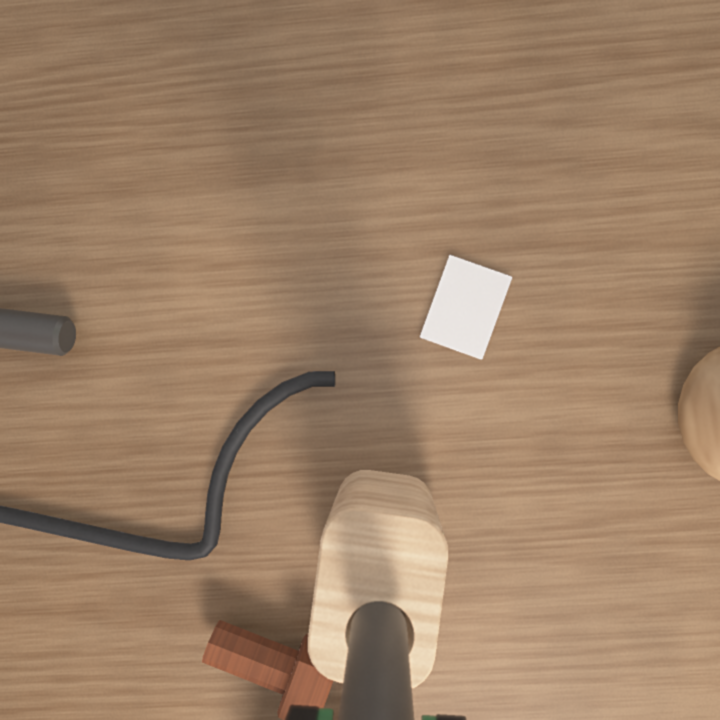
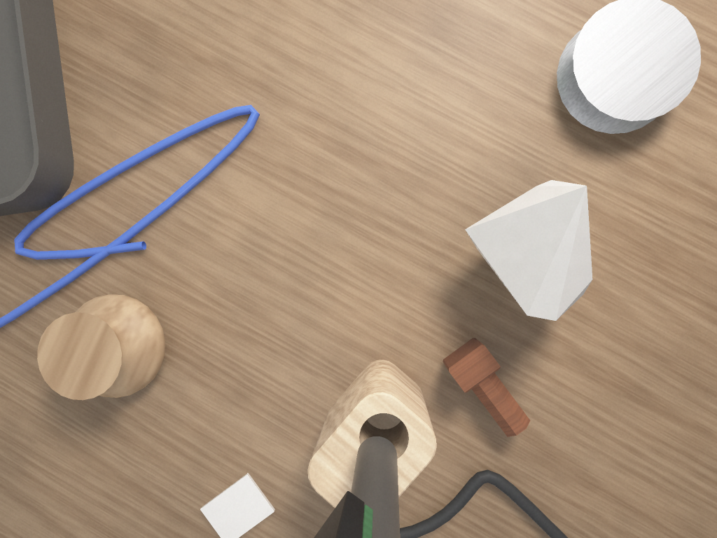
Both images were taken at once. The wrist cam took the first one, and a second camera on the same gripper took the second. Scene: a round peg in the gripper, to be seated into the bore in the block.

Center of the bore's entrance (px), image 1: (379, 635)
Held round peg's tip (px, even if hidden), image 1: (378, 626)
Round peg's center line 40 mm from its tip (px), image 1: (376, 712)
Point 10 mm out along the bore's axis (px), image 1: (379, 653)
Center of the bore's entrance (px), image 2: (384, 437)
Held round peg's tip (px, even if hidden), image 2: (377, 454)
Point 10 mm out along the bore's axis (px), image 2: (384, 449)
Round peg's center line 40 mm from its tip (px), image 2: (373, 519)
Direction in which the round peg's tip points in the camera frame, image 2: [0.07, -0.02, 1.00]
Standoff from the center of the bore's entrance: 5.3 mm
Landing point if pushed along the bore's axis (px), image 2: (377, 448)
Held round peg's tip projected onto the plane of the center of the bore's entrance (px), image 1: (379, 618)

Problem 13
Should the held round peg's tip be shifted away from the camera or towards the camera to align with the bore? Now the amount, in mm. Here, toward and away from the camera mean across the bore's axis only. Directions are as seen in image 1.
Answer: Away, 4.7 mm

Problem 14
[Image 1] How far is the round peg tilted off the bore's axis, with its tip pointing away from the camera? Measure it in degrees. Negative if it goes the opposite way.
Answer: 1

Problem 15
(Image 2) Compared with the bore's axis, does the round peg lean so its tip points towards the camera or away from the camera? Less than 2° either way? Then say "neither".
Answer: neither
